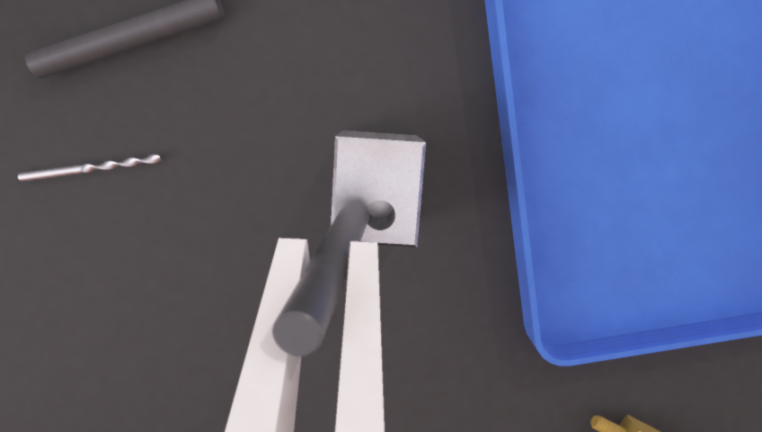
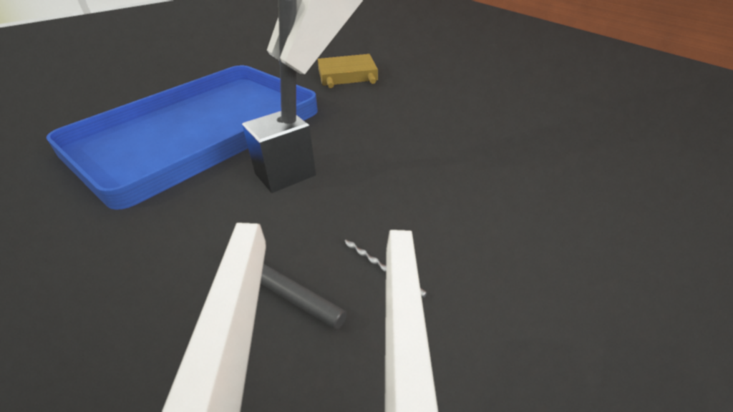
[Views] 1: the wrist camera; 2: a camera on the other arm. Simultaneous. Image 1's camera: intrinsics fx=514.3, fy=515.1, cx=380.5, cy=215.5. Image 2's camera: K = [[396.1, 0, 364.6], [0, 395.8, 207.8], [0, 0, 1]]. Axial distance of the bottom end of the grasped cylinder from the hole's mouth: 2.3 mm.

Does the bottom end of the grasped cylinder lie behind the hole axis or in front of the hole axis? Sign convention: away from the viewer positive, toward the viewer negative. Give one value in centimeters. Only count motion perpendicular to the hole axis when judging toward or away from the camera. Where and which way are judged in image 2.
-0.80
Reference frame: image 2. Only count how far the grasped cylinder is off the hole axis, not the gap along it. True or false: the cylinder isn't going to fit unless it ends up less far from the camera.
False
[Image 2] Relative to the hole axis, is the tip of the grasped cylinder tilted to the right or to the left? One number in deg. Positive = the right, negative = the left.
-8
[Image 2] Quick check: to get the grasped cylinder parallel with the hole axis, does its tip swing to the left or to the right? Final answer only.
right
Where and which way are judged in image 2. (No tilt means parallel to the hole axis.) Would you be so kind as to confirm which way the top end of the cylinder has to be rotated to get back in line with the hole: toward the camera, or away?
Away
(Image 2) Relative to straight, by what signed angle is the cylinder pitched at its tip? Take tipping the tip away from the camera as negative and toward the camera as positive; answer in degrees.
-3°
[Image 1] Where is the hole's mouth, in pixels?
[380, 215]
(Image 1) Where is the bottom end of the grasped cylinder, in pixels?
[354, 214]
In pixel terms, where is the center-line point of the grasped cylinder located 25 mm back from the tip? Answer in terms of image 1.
[342, 241]
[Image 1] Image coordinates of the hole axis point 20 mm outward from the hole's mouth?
[380, 229]
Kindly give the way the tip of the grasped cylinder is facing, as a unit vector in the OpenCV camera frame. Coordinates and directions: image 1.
[0.10, -0.31, 0.95]
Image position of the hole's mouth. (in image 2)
[283, 119]
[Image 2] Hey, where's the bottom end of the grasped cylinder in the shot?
[288, 120]
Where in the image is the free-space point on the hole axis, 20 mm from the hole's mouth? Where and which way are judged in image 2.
[279, 91]
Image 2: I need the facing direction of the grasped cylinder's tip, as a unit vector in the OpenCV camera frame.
[-0.12, 0.74, 0.66]
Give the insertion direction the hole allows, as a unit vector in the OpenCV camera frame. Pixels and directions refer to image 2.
[0.03, 0.76, 0.65]
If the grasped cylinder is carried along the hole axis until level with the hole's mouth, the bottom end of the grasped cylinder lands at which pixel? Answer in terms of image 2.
[289, 123]
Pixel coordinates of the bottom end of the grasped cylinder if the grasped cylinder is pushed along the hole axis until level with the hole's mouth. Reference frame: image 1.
[355, 213]
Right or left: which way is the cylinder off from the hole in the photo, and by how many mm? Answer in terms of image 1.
Left, 8.5 mm
